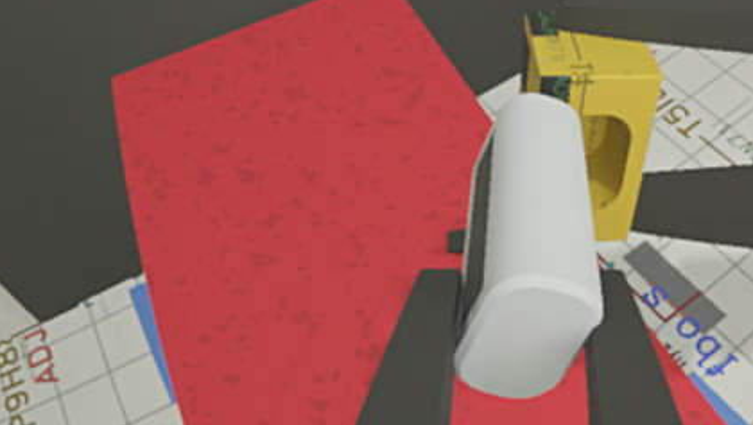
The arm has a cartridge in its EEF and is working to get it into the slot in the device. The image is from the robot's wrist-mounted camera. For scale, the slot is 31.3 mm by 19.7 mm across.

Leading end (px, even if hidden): (525, 149)

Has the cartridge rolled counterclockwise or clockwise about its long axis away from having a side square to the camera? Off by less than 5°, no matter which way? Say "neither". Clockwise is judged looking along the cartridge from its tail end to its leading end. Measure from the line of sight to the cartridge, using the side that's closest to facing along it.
Clockwise
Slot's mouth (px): (587, 166)
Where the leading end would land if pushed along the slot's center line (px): (523, 139)

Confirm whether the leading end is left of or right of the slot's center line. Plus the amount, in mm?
Left, 13.0 mm

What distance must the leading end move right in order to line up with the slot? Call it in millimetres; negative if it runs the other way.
13.0

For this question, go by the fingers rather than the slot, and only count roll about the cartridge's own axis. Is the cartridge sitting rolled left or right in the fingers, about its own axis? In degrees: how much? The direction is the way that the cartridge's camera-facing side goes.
Right, 21°
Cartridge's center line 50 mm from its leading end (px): (525, 307)

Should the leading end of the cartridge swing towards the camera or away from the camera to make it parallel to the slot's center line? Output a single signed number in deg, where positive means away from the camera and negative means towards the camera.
-7

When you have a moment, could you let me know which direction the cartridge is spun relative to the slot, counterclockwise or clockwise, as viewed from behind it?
Clockwise

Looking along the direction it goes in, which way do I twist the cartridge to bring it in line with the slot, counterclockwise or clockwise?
Twist it 17° counterclockwise.

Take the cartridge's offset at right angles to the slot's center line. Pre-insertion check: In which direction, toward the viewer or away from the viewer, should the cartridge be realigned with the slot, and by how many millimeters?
Away from the viewer, 12.7 mm

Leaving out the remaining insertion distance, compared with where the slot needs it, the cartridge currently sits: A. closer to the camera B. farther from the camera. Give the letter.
A
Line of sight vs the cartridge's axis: 33°

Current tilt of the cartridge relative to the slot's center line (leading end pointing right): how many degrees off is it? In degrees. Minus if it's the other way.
5

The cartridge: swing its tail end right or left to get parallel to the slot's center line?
Right
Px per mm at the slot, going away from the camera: 3.1
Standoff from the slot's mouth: 3.9 mm
